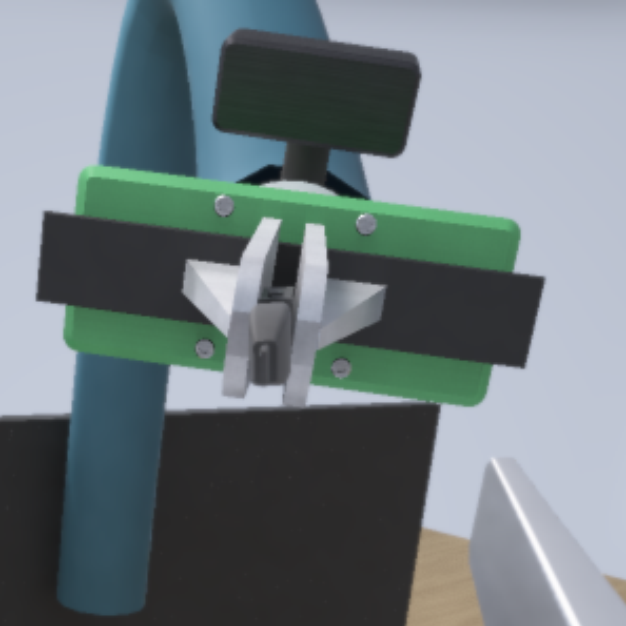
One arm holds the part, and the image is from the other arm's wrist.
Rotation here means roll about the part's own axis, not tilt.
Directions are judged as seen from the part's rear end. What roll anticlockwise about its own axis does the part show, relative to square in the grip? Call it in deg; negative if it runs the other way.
-10

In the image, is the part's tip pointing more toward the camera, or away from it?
toward

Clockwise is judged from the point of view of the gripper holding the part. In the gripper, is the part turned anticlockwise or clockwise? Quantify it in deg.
10° clockwise

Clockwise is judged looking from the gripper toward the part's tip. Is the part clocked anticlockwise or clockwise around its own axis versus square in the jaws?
clockwise
